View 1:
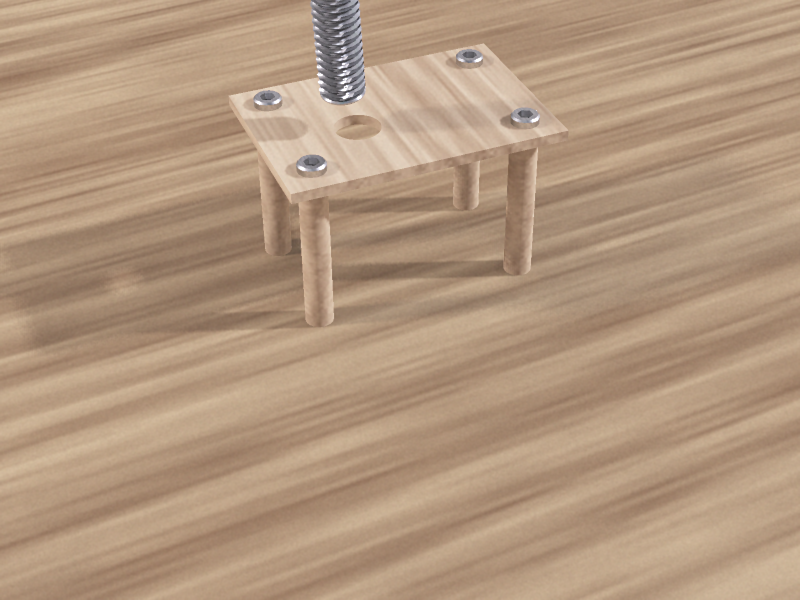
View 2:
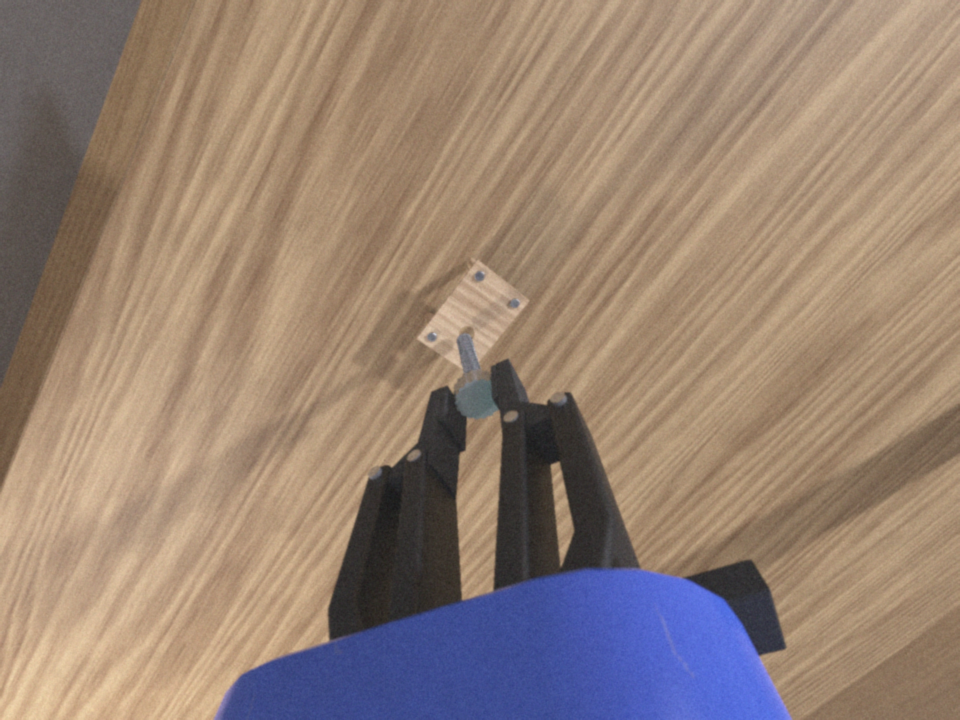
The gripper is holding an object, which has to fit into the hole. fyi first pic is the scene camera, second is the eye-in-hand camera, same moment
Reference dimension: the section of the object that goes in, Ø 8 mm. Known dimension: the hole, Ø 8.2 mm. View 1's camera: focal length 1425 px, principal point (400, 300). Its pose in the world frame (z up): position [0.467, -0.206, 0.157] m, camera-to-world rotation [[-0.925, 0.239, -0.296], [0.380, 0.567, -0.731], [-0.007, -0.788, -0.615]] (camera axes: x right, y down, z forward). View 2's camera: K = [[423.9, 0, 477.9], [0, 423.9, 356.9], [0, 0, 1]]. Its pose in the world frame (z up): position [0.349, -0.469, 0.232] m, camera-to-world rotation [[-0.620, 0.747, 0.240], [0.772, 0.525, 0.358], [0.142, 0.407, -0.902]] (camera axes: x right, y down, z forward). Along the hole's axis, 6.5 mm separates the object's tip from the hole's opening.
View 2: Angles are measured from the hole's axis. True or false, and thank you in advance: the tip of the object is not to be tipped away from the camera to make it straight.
False

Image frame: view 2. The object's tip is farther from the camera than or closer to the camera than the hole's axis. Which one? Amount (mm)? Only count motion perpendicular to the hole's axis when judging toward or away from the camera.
farther, 0.4 mm
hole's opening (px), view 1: (357, 127)
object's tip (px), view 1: (343, 93)
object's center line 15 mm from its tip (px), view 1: (336, 15)
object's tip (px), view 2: (464, 340)
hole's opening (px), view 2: (466, 333)
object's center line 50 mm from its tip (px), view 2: (478, 397)
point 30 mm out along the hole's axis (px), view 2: (474, 357)
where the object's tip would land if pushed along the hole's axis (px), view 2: (462, 335)
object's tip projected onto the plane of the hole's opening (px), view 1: (344, 126)

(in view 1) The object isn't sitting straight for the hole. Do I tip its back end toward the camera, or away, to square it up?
Away

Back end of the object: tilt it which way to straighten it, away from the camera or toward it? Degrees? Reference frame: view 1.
Away from the camera, 4.4°
